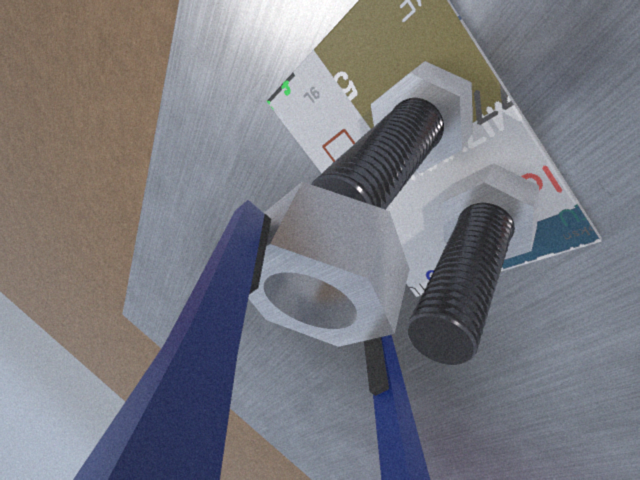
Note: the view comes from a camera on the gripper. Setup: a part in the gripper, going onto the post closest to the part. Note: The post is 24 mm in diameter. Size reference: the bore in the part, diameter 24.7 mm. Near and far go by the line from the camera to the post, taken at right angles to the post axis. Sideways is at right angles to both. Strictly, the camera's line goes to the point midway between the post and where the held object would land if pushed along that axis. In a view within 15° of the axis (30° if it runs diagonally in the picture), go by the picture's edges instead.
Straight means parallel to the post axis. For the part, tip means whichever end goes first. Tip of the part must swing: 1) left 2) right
2

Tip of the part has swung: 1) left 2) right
1

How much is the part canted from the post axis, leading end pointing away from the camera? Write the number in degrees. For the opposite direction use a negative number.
-6

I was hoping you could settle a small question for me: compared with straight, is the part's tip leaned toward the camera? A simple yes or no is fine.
Yes

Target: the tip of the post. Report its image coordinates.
(337,209)

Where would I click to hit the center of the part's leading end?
(333,241)

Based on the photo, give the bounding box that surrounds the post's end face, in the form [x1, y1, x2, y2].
[307, 178, 370, 239]

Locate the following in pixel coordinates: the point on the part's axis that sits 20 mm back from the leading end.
(309,301)

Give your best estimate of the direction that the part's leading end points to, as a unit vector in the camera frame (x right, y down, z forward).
[0.31, -0.75, 0.59]

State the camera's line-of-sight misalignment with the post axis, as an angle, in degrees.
42°

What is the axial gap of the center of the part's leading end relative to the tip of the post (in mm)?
14.2 mm

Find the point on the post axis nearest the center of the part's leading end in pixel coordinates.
(315,234)
